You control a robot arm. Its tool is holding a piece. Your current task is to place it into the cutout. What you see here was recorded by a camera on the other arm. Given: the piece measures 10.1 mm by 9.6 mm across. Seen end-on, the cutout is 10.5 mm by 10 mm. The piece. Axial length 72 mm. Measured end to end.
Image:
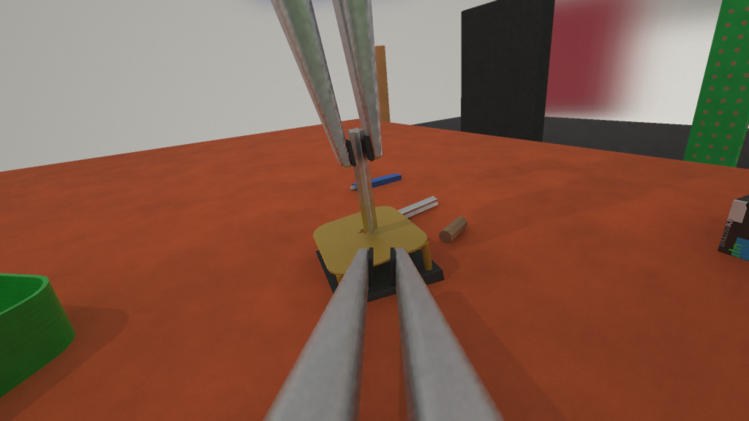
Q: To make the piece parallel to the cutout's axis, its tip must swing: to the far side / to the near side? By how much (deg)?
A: near side, 9 deg
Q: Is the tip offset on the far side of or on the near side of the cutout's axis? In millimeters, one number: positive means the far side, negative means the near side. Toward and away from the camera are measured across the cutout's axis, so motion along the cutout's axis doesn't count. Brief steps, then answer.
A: Tip at [370, 229], cutout at [365, 230]
Gap along the axis ≈ 3.1 mm
Pushed straight in, it lands at [371, 233]
Its miss has a component of 4.2 px to the near side
Scale that way ≈ 0.63 px/mm
Offset = 4.2 / 0.63 = 6.7 mm
=> -6.7
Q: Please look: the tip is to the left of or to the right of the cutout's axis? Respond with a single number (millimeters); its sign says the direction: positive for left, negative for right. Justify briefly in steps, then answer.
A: Tip at [370, 229], cutout at [365, 230]
Gap along the axis ≈ 3.1 mm
Pushed straight in, it lands at [371, 233]
Its miss has a component of 5.0 px right
Scale that way ≈ 1.41 px/mm
Offset = 5.0 / 1.41 = 3.5 mm
=> -3.5
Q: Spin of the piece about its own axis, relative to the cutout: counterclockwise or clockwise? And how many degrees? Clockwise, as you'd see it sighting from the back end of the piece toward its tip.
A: Can't tell exactly from this view: somewhere between 5 deg clockwise and 28 deg counterclockwise. A closer look or another angle would help.
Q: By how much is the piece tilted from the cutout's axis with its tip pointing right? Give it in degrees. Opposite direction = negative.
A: -3
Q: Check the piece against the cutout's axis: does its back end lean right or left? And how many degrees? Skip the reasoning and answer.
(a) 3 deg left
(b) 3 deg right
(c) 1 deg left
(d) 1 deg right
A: b
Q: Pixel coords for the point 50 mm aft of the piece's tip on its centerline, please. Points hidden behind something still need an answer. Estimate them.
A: [360, 164]
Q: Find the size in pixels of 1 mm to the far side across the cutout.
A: 0.6
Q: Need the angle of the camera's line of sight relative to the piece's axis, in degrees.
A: 55 deg
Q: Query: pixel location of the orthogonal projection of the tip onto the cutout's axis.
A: [364, 226]
